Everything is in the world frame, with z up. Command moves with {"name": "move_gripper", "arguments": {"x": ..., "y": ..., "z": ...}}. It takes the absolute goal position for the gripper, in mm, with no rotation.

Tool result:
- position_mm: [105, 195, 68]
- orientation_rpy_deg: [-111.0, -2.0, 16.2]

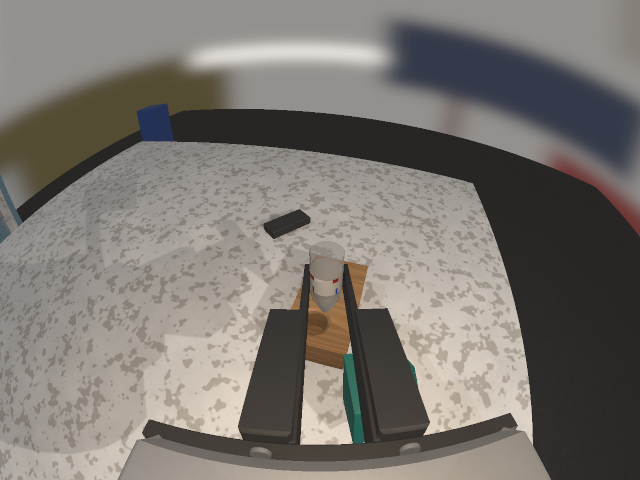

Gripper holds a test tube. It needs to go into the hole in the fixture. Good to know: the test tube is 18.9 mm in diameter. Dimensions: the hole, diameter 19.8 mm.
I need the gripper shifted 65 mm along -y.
{"name": "move_gripper", "arguments": {"x": 105, "y": 130, "z": 68}}

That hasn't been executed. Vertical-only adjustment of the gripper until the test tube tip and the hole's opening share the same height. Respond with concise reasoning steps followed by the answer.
Now at [105, 195, 68]
Move by [0, 0, -14]
x: 105 + 0 = 105
y: 195 + 0 = 195
z: 68 - 14 = 54
=> {"name": "move_gripper", "arguments": {"x": 105, "y": 195, "z": 54}}
